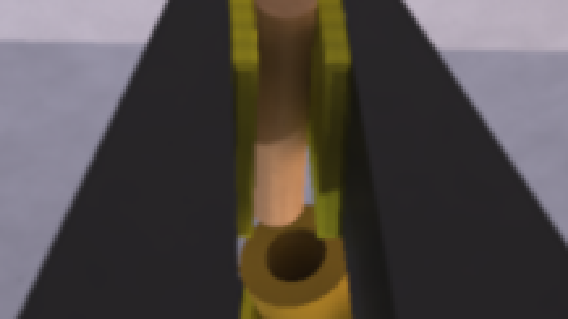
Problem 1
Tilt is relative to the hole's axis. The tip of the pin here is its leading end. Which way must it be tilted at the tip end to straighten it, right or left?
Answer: right

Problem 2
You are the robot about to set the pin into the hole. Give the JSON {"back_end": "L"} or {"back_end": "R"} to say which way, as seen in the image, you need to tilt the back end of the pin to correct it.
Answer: {"back_end": "L"}

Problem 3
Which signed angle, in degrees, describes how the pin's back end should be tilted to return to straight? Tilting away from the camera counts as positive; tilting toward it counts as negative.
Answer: +7°
